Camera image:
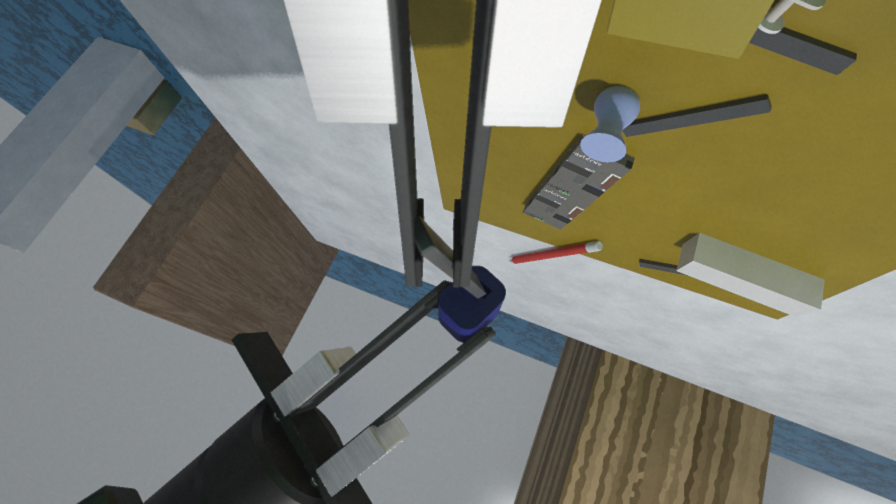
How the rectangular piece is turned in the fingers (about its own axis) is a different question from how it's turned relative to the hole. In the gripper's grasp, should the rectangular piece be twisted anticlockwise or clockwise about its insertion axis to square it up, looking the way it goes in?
Clockwise
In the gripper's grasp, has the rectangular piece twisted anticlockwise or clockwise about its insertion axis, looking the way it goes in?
Anticlockwise
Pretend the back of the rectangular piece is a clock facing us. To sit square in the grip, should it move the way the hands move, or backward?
It should move the way the hands move, 28°.
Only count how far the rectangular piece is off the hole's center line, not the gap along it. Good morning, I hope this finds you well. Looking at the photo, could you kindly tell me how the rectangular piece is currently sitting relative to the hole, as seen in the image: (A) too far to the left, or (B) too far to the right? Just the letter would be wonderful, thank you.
A
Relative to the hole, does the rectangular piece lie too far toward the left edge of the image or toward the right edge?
It lies too far toward the left edge.
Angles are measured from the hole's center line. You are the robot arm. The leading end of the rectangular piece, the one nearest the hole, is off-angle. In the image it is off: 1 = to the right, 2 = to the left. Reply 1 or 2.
1
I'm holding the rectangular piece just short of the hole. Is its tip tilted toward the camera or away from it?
Away from the camera.
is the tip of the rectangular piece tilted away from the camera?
yes
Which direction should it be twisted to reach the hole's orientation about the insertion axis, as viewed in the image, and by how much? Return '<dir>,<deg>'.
counterclockwise,19
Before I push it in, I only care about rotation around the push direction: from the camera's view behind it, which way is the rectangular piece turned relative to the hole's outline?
Clockwise
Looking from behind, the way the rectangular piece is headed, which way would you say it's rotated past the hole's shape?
Clockwise.
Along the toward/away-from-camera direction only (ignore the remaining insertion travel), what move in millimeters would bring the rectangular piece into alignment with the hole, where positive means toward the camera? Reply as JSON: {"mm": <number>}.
{"mm": -2.5}
